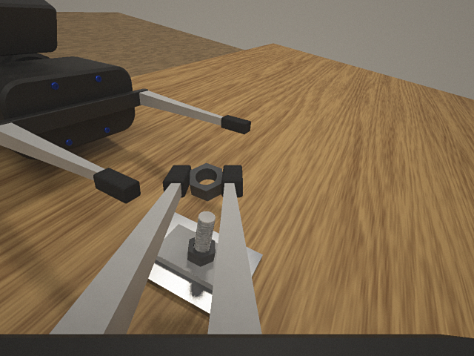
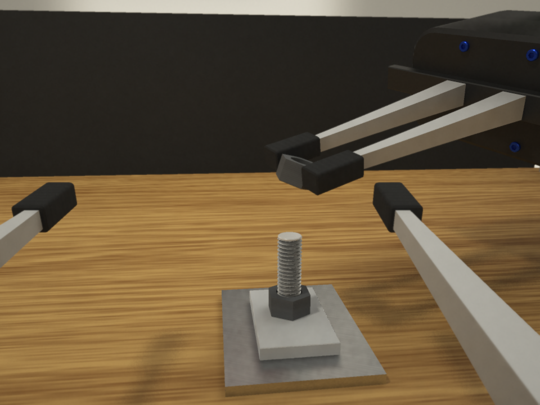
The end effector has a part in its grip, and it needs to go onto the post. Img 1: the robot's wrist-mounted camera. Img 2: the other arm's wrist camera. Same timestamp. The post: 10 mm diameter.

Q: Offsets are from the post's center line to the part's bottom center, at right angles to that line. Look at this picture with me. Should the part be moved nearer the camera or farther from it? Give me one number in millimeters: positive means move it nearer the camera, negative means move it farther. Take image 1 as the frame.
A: -1.4 mm

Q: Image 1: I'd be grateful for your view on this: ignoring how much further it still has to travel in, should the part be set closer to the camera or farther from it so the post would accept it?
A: farther

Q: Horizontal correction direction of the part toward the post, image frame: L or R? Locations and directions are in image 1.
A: R

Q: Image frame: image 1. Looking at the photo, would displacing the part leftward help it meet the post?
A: No

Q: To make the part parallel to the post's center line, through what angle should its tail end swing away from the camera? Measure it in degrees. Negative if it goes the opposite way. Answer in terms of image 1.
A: 15
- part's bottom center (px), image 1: (207, 187)
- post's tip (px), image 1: (207, 216)
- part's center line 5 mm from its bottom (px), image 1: (206, 180)
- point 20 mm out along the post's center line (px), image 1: (211, 188)
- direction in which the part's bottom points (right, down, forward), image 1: [0.00, 0.65, 0.76]
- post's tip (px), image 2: (289, 235)
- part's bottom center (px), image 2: (296, 183)
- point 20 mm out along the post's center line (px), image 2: (290, 186)
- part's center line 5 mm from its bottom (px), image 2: (300, 170)
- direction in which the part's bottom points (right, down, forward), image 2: [-0.30, 0.92, 0.25]
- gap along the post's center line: 21.5 mm
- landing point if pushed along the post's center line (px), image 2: (295, 236)
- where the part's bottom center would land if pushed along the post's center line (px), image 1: (202, 217)

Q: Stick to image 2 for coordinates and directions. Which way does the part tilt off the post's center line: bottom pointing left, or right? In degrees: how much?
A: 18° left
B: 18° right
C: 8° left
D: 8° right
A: A
